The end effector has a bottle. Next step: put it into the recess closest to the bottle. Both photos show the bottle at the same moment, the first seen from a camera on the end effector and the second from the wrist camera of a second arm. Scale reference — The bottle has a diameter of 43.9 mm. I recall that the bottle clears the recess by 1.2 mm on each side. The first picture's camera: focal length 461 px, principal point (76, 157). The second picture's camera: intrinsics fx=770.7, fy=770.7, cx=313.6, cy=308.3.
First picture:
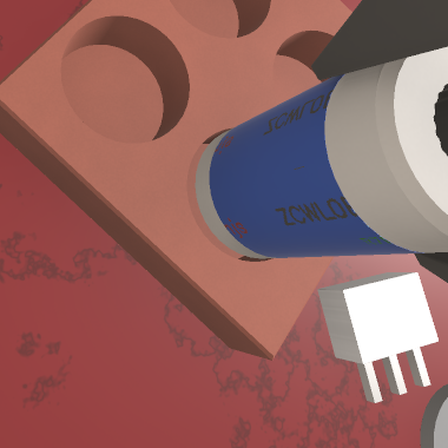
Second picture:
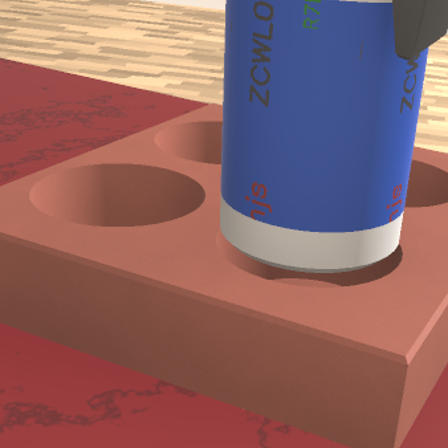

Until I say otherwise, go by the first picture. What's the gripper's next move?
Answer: It's lined up and straight, so slide it straight in.
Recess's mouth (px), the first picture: (248, 192)
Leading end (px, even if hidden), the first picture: (251, 192)
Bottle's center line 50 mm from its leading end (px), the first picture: (380, 158)
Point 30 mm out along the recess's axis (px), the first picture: (312, 175)
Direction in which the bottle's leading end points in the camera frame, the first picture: [-0.24, 0.23, 0.94]
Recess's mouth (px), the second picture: (309, 243)
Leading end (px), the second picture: (309, 235)
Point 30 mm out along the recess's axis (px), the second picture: (320, 124)
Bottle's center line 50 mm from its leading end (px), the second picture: (328, 22)
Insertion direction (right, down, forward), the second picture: [-0.08, 0.87, 0.49]
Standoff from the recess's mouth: 2.1 mm
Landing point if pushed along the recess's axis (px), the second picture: (308, 243)
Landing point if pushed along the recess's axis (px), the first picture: (247, 193)
